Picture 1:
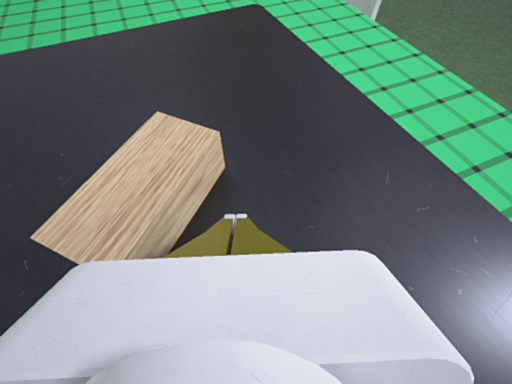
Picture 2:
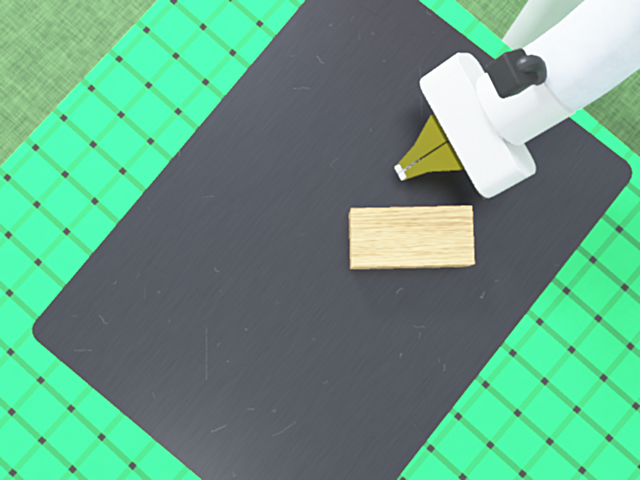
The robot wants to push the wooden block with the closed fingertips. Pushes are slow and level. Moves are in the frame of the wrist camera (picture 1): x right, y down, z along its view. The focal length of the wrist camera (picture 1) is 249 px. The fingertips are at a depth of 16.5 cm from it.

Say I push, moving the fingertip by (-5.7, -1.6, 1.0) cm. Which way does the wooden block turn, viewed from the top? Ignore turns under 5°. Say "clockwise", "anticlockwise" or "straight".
straight

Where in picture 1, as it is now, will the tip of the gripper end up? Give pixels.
(156, 201)

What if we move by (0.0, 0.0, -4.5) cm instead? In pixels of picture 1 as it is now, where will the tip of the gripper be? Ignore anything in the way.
(228, 238)
